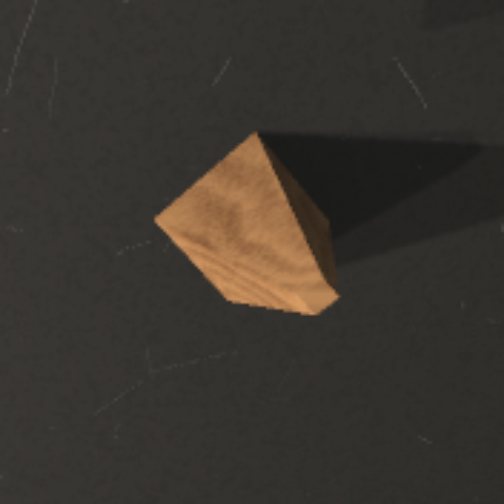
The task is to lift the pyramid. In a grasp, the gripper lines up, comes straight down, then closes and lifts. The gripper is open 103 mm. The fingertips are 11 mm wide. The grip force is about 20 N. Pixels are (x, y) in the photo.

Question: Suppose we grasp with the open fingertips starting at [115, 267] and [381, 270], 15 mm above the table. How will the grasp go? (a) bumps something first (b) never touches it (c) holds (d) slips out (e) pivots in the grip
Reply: d
